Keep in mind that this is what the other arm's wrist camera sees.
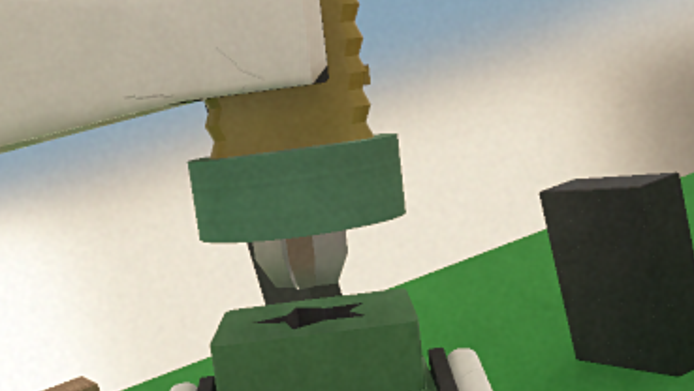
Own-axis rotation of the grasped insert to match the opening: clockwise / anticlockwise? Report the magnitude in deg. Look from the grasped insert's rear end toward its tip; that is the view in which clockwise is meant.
0°
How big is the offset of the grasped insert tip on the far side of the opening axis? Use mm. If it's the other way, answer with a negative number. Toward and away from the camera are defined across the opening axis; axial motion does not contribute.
0
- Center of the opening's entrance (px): (314, 315)
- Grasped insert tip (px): (310, 283)
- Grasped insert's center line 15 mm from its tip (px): (295, 169)
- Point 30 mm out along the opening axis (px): (284, 84)
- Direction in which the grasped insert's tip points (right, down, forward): [0.13, 0.96, 0.26]
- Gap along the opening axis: 4 mm
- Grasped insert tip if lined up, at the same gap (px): (310, 283)
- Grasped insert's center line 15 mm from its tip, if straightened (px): (295, 169)
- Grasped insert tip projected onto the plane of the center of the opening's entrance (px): (314, 315)
